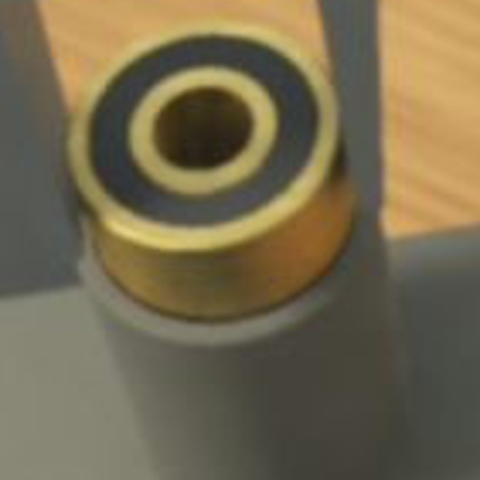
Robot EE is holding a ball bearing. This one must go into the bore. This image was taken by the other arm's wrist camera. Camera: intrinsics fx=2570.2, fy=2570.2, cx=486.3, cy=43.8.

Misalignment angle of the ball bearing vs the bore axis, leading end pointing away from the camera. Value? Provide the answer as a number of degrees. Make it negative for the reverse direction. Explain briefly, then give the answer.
If it were straight, the ball bearing would be seen about 32° from end-on
It's seen about 33° from end-on
Its back end leans 33 - 32 = 1° farther from the camera, so its leading end points closer to the camera
Final answer: -1
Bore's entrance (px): [222, 204]
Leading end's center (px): [223, 201]
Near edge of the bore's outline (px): [252, 318]
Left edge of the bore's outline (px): [91, 239]
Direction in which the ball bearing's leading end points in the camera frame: [0.06, 0.58, 0.81]
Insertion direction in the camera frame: [0.05, 0.56, 0.83]
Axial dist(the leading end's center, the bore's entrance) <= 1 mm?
Yes
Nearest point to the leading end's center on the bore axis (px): [222, 201]
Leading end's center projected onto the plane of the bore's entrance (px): [224, 204]
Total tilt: 2°
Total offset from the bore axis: 0.1 mm
